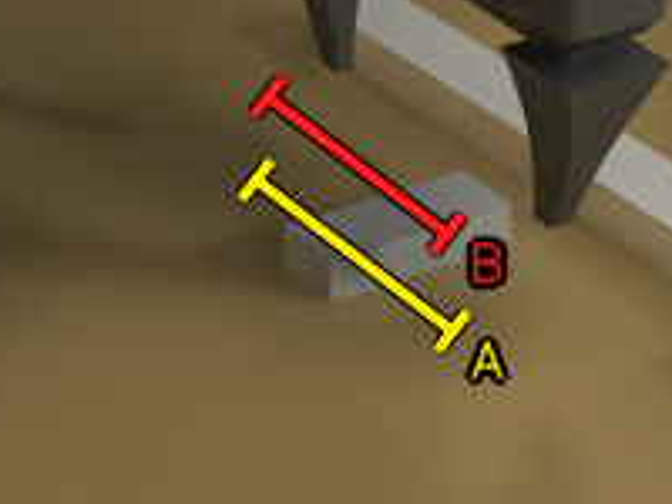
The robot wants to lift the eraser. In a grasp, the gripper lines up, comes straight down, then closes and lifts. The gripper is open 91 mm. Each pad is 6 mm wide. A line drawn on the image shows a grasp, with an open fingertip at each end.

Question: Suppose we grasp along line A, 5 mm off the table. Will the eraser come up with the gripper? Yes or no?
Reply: Yes
